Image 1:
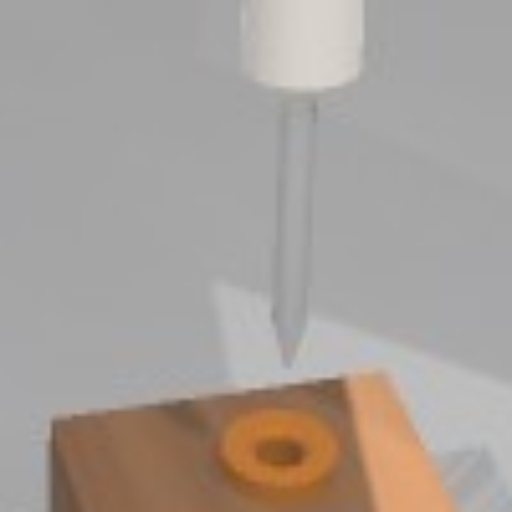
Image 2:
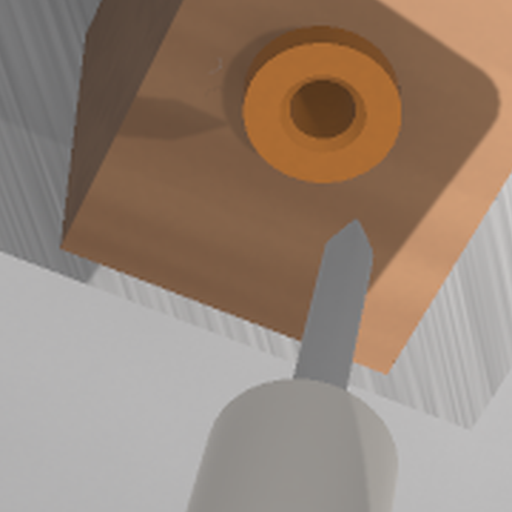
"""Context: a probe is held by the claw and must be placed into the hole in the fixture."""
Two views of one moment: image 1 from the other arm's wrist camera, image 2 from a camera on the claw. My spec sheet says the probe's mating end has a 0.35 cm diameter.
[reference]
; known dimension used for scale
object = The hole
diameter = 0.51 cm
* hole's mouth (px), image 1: (279, 446)
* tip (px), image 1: (287, 367)
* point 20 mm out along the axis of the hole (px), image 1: (292, 294)
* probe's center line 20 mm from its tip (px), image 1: (295, 187)
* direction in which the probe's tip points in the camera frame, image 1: [-0.01, 0.90, 0.44]
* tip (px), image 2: (355, 222)
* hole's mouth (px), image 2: (323, 114)
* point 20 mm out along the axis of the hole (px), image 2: (332, 254)
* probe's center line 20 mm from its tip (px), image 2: (325, 357)
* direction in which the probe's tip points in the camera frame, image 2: [-0.03, -0.54, 0.84]
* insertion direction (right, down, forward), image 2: [-0.16, -0.62, 0.77]
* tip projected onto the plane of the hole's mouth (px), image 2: (348, 135)
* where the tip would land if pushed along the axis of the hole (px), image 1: (279, 463)
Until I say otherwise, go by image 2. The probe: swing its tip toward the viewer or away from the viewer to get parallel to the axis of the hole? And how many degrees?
6° toward
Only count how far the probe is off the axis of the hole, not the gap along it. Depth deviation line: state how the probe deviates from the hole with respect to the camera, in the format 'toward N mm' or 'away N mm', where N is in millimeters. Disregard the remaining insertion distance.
away 2.0 mm
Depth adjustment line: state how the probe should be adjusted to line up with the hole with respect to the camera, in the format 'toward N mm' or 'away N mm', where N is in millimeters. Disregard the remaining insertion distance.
toward 2.0 mm
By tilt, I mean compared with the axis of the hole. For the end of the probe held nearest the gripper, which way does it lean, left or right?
left
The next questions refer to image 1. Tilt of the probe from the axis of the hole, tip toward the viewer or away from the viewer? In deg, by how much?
10° toward
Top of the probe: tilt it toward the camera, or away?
Toward
